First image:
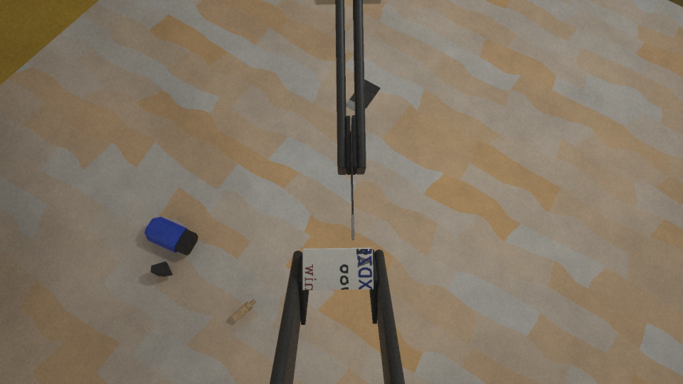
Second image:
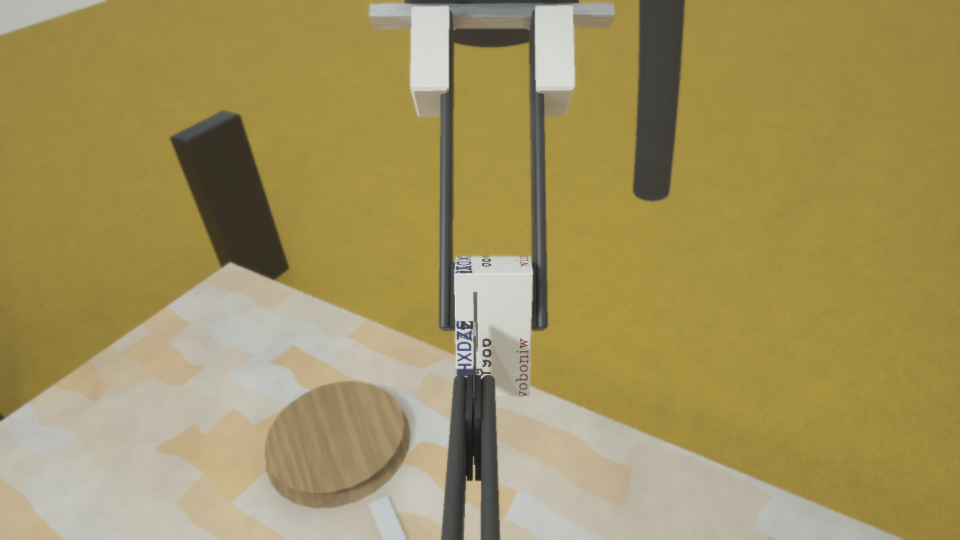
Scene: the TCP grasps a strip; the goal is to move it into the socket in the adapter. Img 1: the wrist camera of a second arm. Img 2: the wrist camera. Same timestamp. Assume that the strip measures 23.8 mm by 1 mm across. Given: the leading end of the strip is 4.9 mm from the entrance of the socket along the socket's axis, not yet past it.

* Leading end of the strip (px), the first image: [353, 239]
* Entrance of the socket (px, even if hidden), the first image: [352, 249]
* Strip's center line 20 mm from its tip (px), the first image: [352, 195]
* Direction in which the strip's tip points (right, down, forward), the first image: [0.02, 0.99, -0.14]
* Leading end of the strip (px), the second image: [475, 352]
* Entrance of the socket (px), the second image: [475, 322]
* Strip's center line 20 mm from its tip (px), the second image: [474, 382]
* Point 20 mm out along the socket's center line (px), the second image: [475, 350]
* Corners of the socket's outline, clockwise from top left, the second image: [473, 292], [477, 292], [477, 352], [474, 352]
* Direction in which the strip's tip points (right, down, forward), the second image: [0.00, -0.38, 0.92]
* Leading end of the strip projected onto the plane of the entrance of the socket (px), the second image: [475, 345]
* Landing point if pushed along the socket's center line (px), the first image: [353, 250]
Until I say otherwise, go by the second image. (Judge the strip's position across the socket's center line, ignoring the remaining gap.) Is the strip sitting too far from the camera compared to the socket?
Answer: Yes
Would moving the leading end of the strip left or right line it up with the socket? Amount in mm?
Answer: 0 mm
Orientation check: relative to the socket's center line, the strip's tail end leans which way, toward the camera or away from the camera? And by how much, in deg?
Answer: 1° toward
